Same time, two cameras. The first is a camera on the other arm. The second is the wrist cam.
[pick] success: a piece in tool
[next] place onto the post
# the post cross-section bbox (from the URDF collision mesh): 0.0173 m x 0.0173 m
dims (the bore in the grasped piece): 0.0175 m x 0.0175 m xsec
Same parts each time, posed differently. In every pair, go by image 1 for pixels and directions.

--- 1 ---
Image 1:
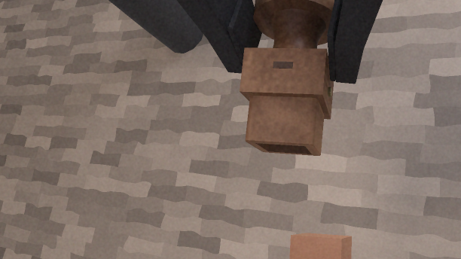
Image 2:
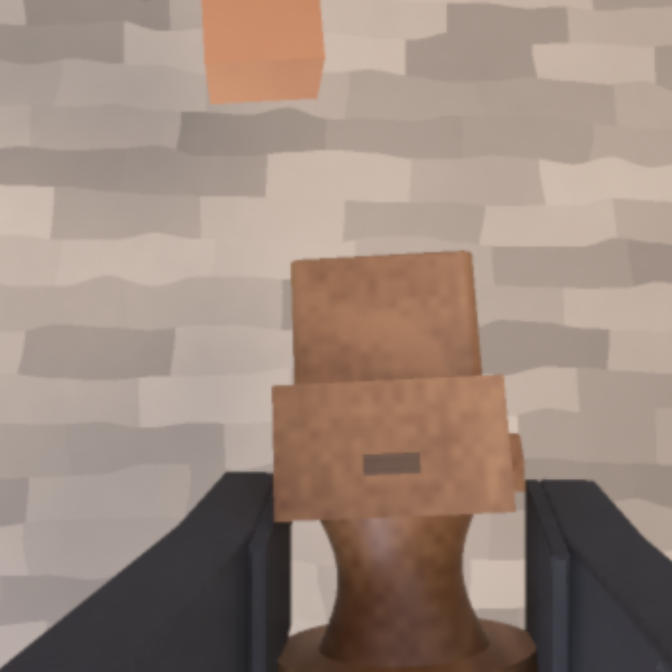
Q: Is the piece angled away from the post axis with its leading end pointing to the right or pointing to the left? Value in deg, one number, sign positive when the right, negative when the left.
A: -3
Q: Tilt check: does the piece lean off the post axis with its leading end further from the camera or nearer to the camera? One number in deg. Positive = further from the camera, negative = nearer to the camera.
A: 1
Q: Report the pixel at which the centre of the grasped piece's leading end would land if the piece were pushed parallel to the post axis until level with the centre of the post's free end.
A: (280, 233)
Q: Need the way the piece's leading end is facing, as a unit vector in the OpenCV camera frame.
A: [-0.09, 0.99, -0.11]
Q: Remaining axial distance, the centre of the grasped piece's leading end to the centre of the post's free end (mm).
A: 30 mm

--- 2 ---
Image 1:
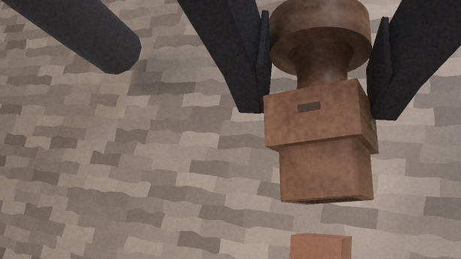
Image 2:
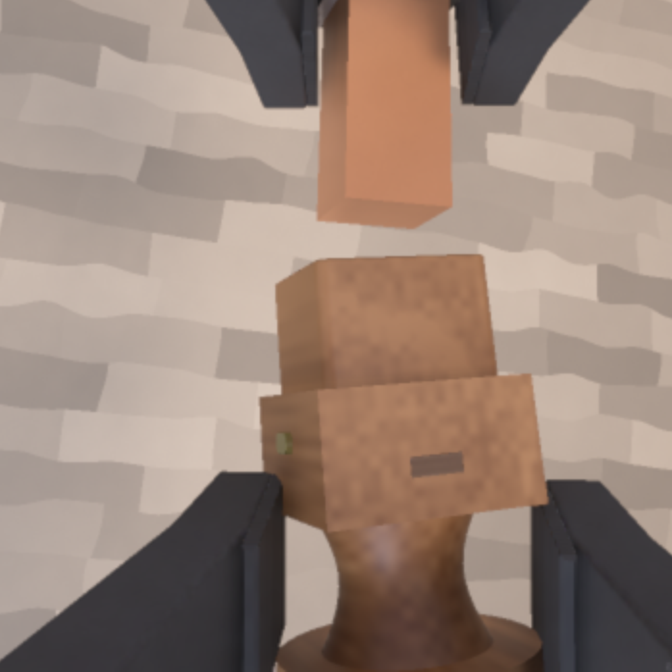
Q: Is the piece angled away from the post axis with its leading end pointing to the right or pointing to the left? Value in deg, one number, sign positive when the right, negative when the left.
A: 6
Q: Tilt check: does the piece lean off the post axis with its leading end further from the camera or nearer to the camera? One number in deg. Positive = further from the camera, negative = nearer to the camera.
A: -2
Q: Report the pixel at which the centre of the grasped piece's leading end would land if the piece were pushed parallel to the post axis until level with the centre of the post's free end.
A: (328, 239)
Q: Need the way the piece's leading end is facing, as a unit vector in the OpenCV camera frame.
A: [0.05, 0.99, -0.17]
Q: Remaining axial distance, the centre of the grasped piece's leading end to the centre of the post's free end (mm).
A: 12 mm

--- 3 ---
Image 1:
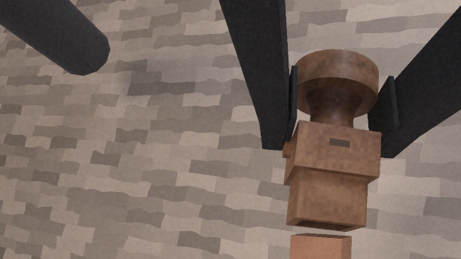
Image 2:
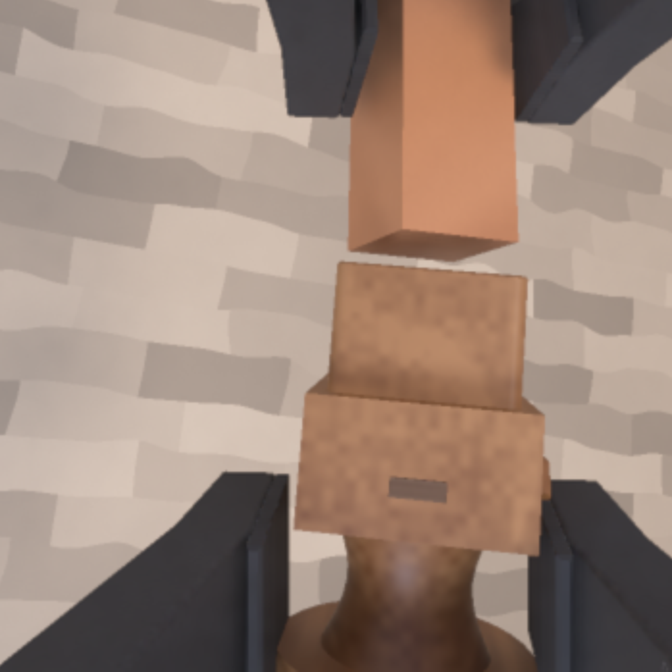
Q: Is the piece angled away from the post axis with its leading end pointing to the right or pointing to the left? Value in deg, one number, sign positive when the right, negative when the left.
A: -2
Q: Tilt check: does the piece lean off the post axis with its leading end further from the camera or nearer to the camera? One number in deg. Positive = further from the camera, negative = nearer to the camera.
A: -9
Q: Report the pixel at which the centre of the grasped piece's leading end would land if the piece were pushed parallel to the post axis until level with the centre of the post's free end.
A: (322, 235)
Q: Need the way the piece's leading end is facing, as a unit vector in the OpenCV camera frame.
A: [-0.10, 0.96, -0.27]
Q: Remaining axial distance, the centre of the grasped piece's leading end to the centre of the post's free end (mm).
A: 3 mm

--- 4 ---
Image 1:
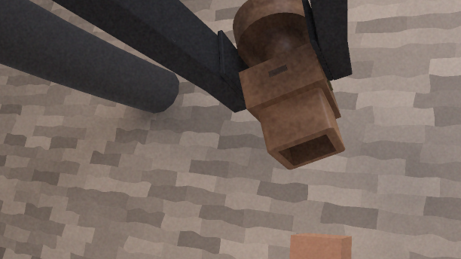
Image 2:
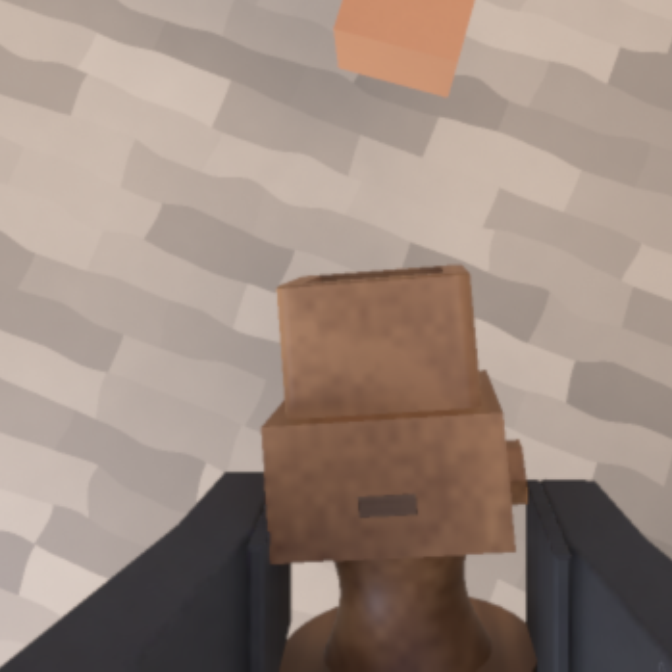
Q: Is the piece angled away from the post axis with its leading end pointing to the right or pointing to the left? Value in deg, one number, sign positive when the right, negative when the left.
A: 17
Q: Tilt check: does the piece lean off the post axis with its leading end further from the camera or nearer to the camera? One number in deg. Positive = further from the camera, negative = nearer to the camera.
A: -14
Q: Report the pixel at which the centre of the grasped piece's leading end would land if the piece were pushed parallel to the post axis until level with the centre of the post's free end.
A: (304, 234)
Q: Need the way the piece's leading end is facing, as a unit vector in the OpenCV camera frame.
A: [0.24, 0.90, -0.35]
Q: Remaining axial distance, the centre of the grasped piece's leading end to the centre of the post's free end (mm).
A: 29 mm
